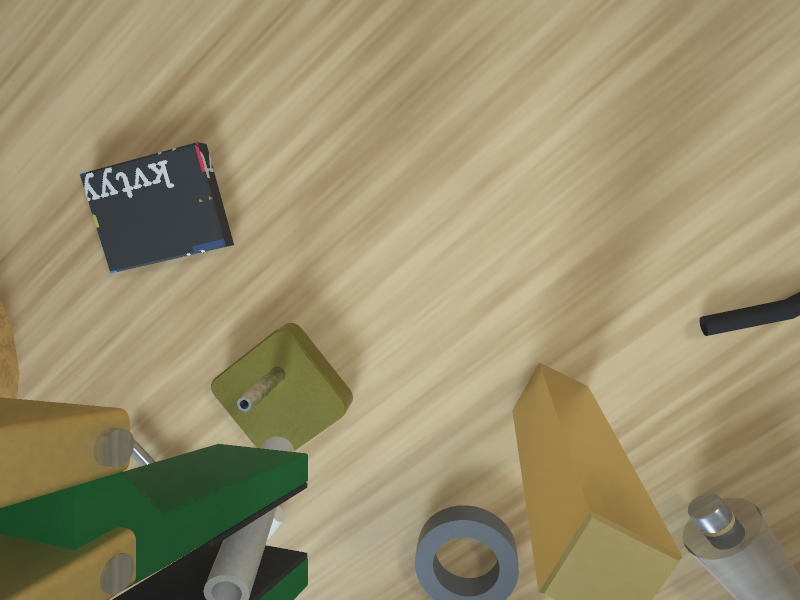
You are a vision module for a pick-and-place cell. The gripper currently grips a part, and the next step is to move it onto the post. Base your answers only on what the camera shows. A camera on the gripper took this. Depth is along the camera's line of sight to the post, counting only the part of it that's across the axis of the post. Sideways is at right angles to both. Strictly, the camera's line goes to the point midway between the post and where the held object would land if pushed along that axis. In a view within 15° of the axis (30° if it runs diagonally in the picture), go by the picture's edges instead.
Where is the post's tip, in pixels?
(244, 404)
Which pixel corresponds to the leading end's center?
(277, 449)
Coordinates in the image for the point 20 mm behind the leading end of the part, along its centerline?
(257, 506)
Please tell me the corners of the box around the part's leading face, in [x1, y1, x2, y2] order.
[261, 435, 294, 463]
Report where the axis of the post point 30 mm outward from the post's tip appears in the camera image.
(181, 461)
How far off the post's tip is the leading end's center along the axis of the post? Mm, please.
4.7 mm
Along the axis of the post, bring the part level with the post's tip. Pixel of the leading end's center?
(284, 441)
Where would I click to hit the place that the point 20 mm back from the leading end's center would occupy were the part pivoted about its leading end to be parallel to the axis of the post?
(243, 493)
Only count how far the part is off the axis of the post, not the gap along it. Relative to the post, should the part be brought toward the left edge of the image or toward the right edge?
It should be brought toward the left edge.
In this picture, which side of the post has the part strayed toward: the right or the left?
It has strayed toward the right.
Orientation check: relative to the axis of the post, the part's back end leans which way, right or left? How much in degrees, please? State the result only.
11.5° right
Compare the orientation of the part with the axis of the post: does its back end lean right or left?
Right
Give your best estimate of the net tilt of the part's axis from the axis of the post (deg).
11.6
